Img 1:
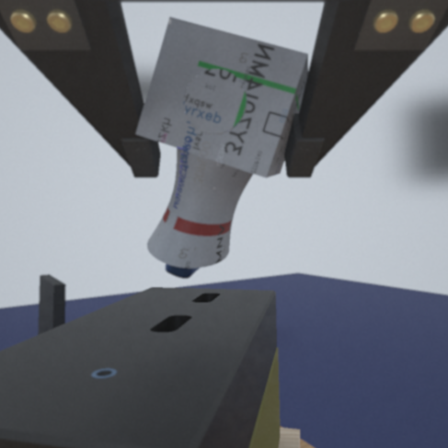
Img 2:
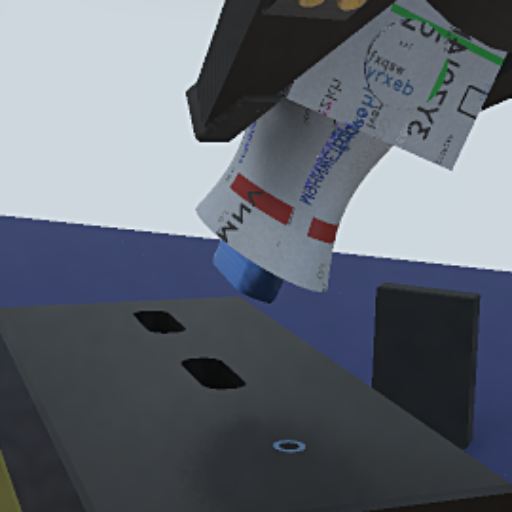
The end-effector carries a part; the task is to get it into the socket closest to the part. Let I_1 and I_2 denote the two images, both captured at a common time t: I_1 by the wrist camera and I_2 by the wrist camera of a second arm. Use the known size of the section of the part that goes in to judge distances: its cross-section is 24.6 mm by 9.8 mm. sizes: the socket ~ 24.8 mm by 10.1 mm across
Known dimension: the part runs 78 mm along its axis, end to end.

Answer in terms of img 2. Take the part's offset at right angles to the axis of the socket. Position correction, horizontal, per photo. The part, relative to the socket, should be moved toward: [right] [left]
Left

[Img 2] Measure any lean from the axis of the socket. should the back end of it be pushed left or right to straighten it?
left
